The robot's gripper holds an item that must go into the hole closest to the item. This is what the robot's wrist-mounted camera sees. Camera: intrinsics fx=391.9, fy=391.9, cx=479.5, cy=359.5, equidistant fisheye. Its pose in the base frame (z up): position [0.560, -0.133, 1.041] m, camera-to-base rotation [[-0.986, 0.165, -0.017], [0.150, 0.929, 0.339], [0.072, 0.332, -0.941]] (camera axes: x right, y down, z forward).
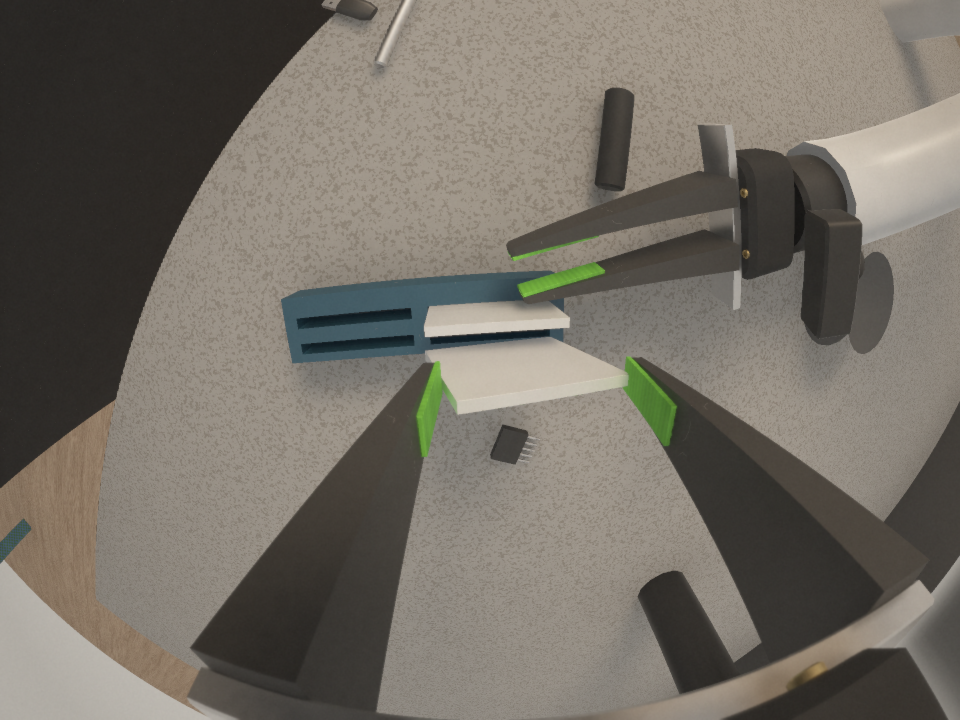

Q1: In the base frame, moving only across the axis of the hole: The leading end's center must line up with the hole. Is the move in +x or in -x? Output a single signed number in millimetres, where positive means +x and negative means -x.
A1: -2
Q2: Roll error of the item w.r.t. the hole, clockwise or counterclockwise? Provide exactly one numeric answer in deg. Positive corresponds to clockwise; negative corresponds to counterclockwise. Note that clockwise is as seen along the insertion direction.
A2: 1
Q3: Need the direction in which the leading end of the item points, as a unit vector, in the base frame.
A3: [0.21, 0.04, -0.98]
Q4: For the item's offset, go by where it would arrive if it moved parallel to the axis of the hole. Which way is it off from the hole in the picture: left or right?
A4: Left
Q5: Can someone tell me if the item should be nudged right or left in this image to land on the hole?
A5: It should be nudged right.
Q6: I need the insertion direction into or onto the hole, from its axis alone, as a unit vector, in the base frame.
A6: [0.00, 0.00, -1.00]
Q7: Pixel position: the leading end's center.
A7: (490, 347)
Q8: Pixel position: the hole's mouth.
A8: (490, 334)
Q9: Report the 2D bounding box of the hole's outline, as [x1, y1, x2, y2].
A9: [429, 325, 549, 344]
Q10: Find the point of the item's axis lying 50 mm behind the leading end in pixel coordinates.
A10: (529, 376)
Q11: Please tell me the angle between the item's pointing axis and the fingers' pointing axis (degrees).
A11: 18°
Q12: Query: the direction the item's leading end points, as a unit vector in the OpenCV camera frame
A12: [-0.28, -0.25, 0.93]
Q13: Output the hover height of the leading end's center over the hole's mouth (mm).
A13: 24 mm
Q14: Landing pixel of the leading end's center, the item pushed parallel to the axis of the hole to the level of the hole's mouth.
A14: (486, 334)
